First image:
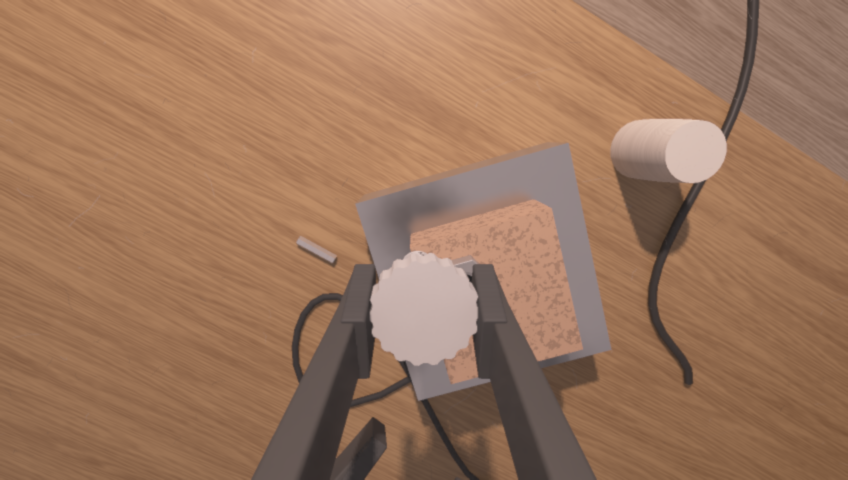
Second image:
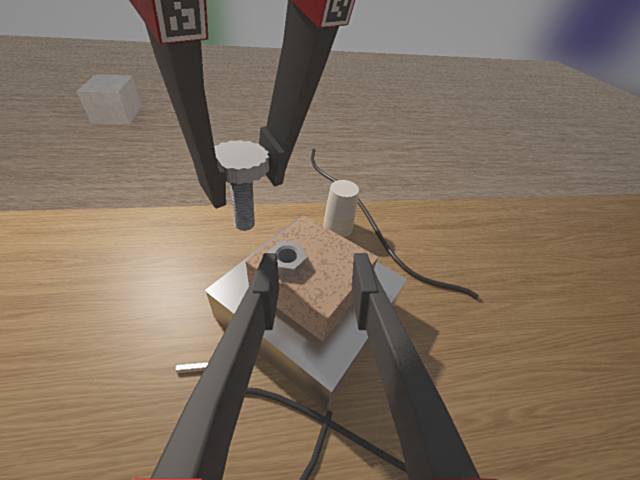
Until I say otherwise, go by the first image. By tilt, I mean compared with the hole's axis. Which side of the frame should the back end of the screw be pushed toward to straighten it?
Left
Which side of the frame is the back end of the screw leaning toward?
Right
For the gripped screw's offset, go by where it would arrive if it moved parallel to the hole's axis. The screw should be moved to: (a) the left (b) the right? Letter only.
b
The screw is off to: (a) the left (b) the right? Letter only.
a
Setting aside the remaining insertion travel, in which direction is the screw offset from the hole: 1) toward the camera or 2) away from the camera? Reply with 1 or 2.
1
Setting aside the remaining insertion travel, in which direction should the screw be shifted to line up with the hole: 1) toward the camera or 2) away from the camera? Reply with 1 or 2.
2
